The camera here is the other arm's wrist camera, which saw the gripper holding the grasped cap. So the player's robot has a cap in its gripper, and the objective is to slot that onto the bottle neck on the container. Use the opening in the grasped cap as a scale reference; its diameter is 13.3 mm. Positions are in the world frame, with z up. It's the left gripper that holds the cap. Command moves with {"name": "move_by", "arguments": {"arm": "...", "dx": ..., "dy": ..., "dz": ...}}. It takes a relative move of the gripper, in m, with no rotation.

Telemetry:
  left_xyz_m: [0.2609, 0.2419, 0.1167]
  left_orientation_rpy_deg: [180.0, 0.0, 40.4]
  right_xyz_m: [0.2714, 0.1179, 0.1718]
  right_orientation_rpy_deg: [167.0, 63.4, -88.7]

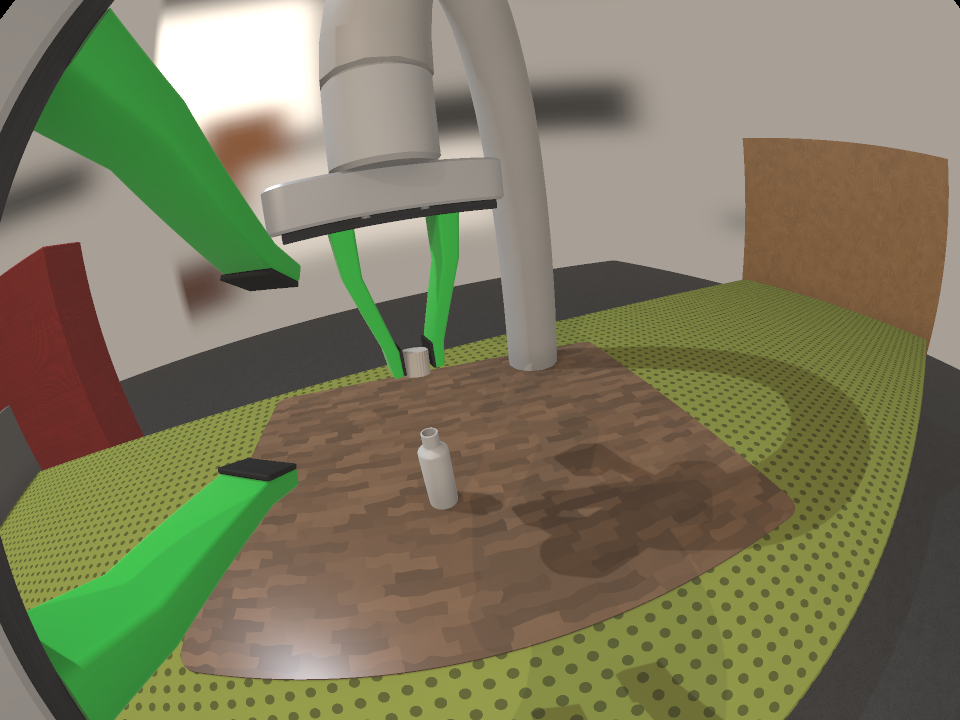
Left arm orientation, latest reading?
[180.0, 0.0, 40.4]
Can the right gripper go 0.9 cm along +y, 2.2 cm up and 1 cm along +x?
{"name": "move_by", "arguments": {"arm": "right", "dx": 0.0100, "dy": 0.0090, "dz": 0.0220}}
